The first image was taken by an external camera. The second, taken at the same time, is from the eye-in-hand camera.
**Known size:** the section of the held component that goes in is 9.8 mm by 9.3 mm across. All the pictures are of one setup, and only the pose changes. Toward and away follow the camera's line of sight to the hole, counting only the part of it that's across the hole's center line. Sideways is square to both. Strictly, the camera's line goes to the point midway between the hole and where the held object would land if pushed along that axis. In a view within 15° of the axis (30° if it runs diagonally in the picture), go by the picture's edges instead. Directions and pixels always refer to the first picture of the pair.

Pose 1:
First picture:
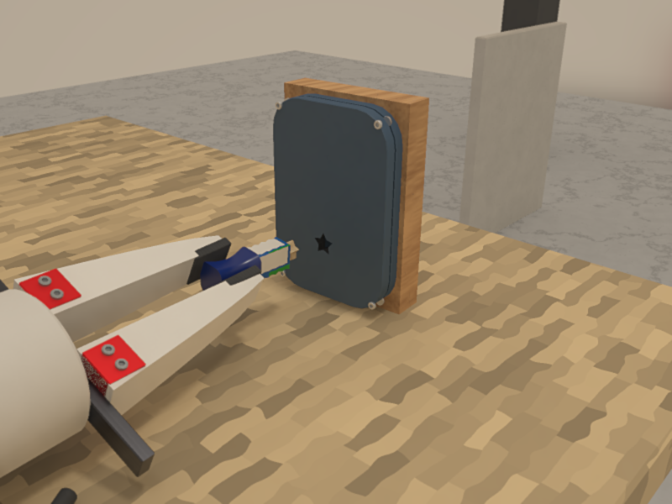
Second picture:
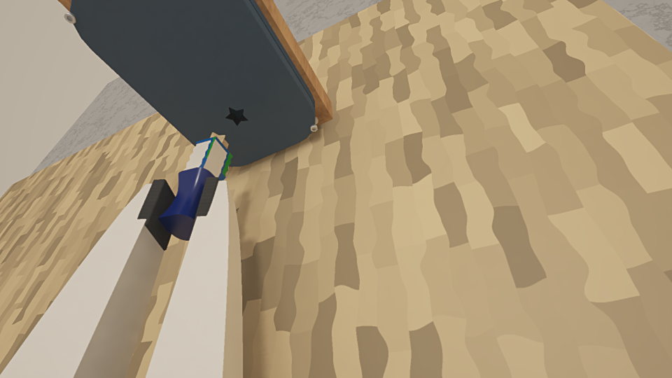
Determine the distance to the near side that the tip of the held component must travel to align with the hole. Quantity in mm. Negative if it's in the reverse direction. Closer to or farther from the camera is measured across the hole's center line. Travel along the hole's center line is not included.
+4.3
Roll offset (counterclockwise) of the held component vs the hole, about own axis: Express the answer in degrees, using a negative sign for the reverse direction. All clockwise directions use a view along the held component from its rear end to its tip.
-6
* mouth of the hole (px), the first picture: x=323, y=243
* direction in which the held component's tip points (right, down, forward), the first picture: [0.69, -0.30, 0.66]
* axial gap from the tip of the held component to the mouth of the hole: 17.4 mm

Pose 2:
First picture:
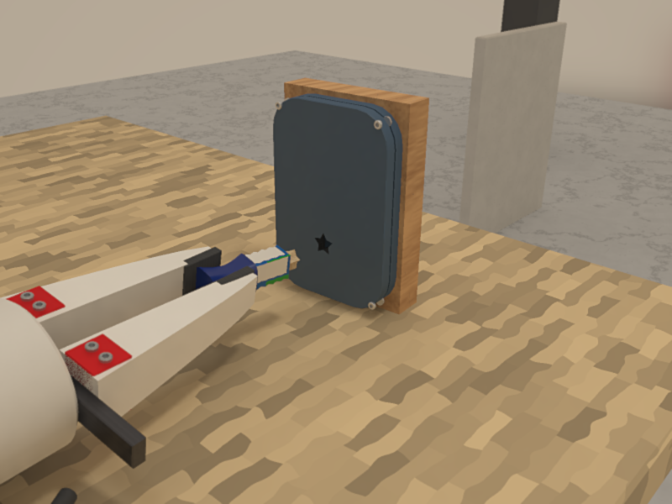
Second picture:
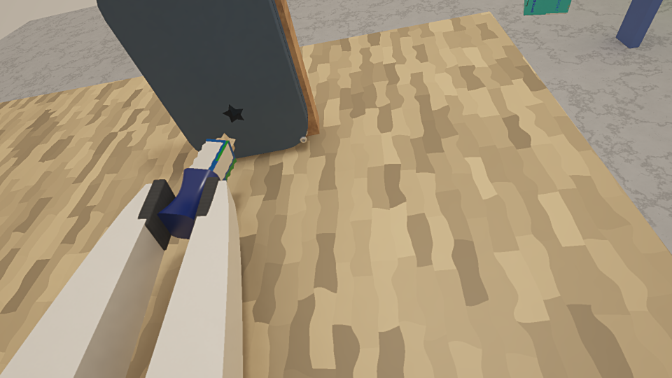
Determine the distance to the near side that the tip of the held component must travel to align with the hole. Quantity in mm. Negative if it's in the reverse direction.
-1.4
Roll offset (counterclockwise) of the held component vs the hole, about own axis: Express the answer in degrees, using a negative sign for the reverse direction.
-10
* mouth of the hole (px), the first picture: x=323, y=243
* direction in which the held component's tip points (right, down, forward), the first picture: [0.75, -0.26, 0.61]
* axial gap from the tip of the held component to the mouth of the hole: 25.1 mm

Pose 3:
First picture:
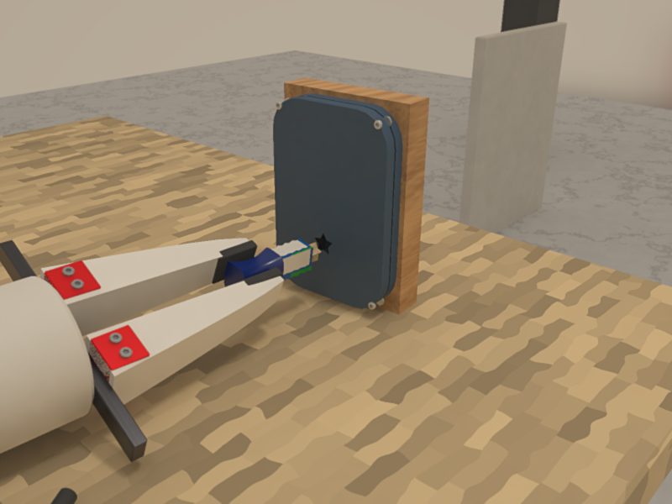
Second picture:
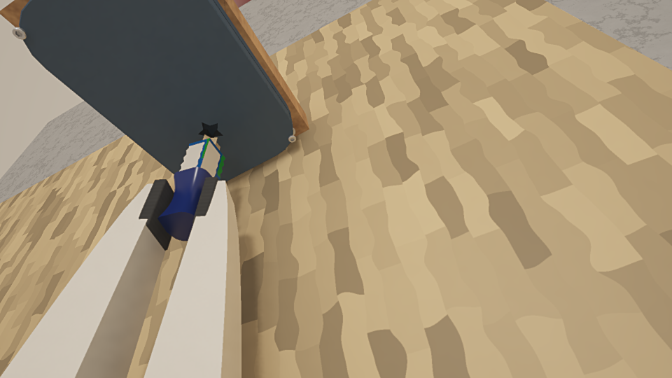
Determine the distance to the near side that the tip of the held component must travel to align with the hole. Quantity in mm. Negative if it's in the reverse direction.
+2.5
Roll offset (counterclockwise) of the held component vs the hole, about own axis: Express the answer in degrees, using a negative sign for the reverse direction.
-8
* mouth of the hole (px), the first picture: x=323, y=243
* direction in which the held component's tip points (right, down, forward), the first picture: [0.72, -0.29, 0.63]
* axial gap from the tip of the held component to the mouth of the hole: 5.3 mm

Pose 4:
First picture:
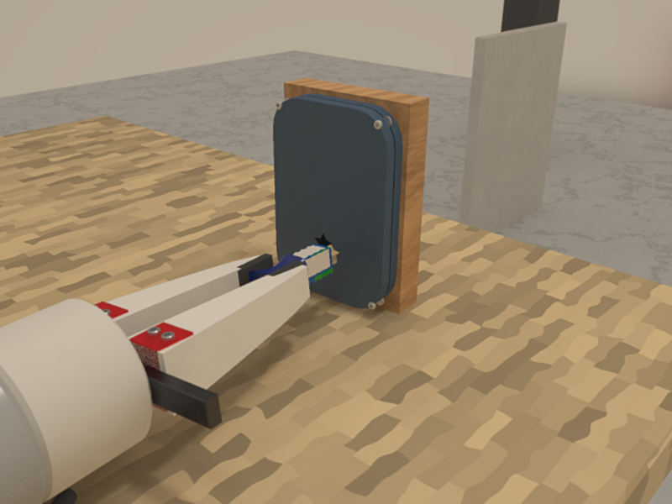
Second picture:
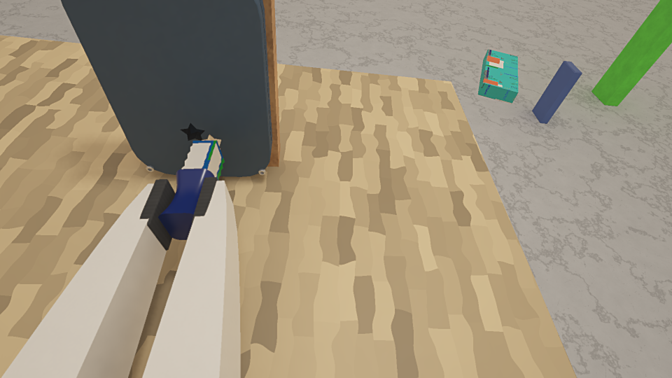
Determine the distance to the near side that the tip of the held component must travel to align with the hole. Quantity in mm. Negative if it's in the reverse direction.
-8.0
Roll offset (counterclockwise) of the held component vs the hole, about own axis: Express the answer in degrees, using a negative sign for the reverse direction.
+6
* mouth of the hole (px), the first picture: x=323, y=243
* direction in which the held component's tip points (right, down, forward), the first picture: [0.62, -0.32, 0.71]
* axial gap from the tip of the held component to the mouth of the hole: 5.8 mm

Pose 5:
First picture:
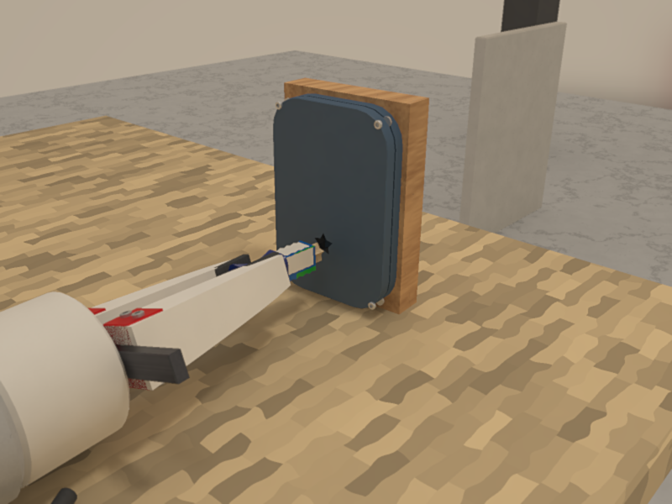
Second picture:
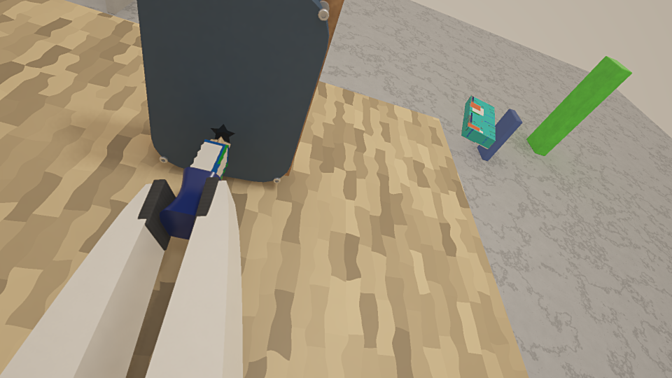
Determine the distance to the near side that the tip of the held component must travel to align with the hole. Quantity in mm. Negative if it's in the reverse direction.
+1.4
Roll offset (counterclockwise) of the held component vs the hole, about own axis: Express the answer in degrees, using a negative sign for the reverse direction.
+2
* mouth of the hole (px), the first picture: x=323, y=243
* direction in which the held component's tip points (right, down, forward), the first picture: [0.69, -0.30, 0.66]
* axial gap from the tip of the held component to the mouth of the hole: 5.0 mm

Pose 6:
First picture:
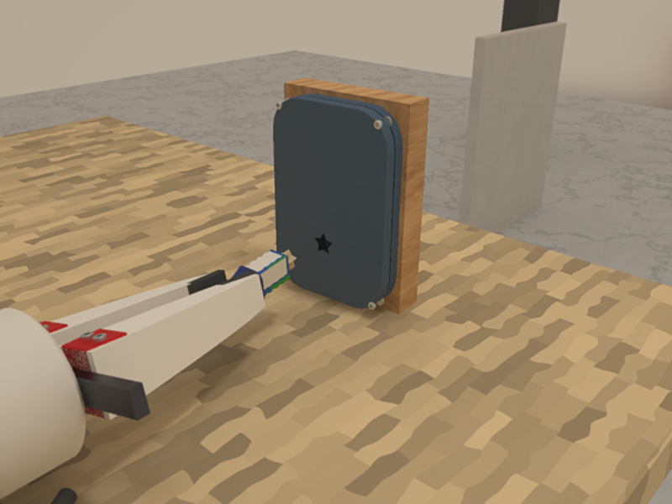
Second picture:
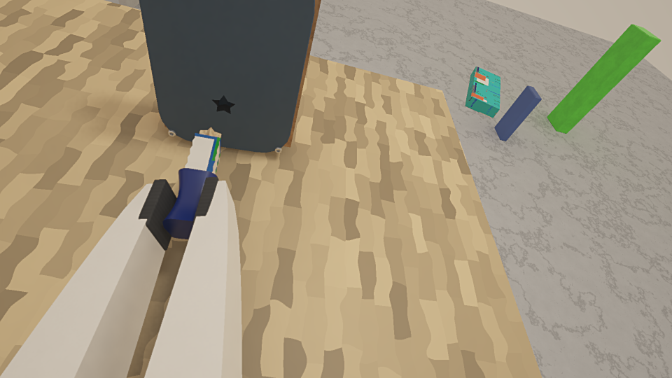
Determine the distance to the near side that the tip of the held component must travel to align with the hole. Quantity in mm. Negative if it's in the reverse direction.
+1.1
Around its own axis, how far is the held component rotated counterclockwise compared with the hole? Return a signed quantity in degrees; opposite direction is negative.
-2
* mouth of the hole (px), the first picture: x=323, y=243
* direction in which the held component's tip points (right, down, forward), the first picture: [0.60, -0.44, 0.67]
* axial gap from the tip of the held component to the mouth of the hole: 25.2 mm
